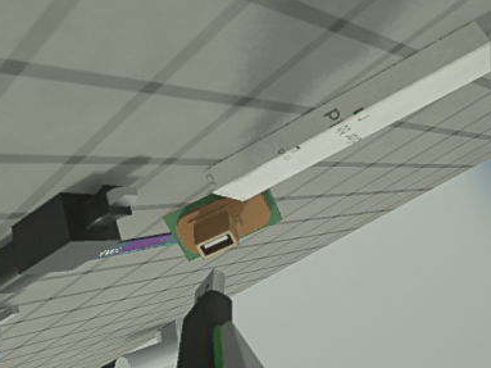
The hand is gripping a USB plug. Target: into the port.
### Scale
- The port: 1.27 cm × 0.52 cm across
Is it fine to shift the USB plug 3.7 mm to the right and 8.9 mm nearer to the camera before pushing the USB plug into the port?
No. That move goes the wrong way. Swing the USB plug's tail end 7 deg to the right and 3 deg nearer to the camera, pivoting on its tip. Roll it 33 deg clockwise, as seen from its tail end. Shift the USB plug 3.7 mm to the right and 8.9 mm further from the camera. Then guide it straight in.
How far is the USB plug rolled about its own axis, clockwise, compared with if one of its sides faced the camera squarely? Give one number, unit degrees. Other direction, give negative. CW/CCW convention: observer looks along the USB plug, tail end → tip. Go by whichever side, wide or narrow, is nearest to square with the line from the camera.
27
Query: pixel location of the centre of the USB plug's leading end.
[210, 282]
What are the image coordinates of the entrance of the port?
[216, 244]
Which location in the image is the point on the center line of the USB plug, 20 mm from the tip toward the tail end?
[205, 333]
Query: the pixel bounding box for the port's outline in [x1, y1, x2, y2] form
[199, 233, 234, 256]
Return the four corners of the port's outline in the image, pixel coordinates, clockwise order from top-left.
[199, 246], [228, 233], [234, 243], [205, 256]
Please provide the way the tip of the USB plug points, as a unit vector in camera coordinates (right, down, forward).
[0.09, -0.34, 0.94]
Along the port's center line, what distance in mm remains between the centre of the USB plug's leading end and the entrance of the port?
31.7 mm
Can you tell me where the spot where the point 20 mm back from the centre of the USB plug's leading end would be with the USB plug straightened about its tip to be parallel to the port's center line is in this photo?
[214, 329]
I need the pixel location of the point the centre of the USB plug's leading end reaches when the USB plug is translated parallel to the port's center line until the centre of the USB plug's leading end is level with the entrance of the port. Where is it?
[205, 225]
